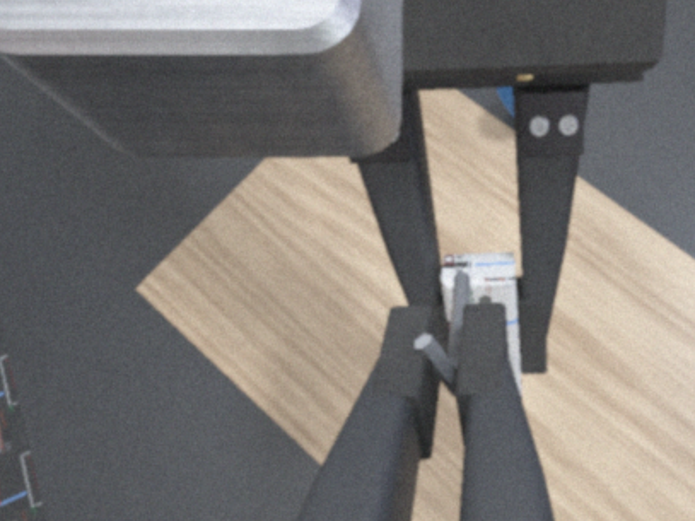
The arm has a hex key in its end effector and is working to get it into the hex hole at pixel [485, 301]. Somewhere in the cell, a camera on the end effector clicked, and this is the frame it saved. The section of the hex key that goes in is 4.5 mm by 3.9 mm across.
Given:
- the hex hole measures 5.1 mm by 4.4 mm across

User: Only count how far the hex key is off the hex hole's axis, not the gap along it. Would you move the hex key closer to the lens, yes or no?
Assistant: No
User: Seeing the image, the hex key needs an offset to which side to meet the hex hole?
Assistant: The right
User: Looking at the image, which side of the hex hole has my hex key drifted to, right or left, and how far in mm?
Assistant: Left, 6.9 mm
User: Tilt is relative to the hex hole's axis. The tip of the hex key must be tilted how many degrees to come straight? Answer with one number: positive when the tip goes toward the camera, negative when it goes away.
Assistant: -2°
